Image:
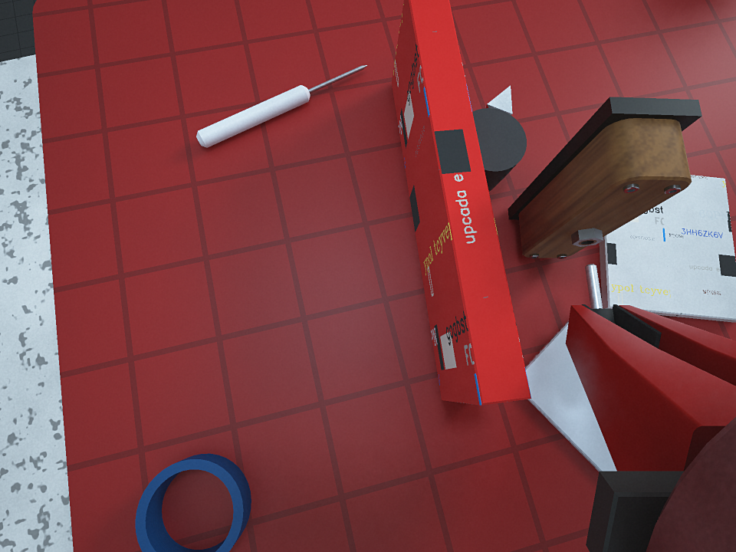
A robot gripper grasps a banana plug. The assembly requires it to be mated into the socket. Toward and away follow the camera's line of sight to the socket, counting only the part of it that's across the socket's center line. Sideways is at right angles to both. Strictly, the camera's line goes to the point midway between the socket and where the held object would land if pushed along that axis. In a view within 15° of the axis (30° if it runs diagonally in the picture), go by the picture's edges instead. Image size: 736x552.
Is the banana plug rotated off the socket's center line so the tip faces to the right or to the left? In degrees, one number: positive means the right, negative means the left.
-0.8
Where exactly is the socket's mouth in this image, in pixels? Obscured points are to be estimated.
(587, 242)
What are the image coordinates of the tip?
(590, 265)
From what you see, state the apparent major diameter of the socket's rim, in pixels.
13 px
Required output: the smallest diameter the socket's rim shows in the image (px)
3 px
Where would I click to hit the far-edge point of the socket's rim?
(587, 244)
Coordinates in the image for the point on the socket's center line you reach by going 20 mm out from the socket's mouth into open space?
(594, 292)
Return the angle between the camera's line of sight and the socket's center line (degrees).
73.3°
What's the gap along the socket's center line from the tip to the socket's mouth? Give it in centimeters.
0.91 cm
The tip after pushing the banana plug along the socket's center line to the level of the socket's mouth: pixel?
(587, 242)
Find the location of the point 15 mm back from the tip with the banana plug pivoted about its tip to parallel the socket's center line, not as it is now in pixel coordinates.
(595, 303)
